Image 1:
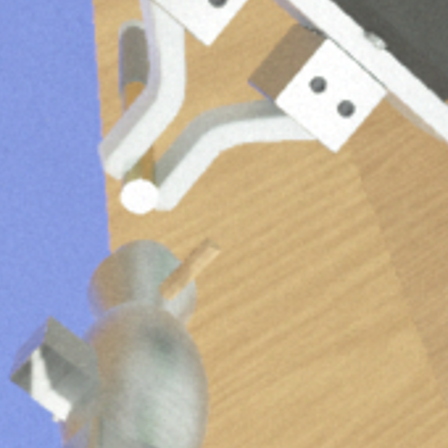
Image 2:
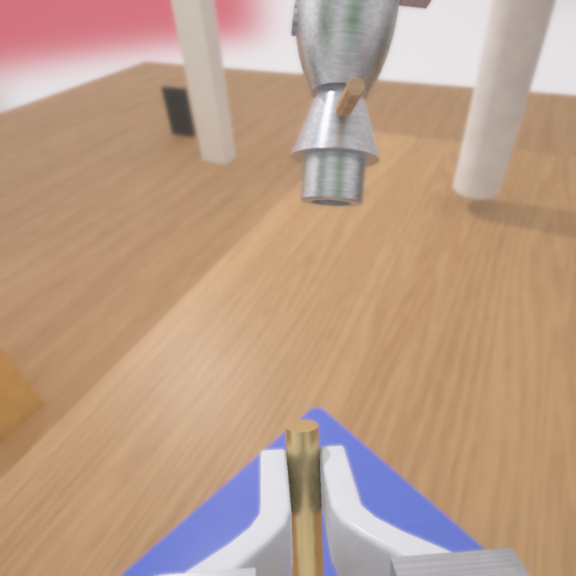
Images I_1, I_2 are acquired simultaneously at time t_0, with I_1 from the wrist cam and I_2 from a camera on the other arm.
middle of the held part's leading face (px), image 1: (143, 272)
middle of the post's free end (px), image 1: (139, 196)
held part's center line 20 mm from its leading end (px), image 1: (139, 335)
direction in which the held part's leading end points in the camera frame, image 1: [0.02, -0.35, 0.94]
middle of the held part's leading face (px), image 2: (331, 202)
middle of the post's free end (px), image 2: (301, 425)
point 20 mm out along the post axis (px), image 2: (298, 331)
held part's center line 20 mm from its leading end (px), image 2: (339, 93)
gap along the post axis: 45 mm
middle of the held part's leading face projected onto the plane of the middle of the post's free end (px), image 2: (339, 438)
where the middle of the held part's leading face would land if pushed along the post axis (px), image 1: (138, 151)

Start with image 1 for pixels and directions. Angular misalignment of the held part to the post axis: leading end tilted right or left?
right

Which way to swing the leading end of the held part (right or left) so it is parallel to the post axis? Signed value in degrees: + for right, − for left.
-2.8

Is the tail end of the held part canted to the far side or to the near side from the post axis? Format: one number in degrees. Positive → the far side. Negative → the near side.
-5.9

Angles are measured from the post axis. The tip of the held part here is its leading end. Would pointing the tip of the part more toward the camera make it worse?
No

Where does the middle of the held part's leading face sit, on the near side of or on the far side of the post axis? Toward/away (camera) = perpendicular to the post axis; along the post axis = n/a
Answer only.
near side
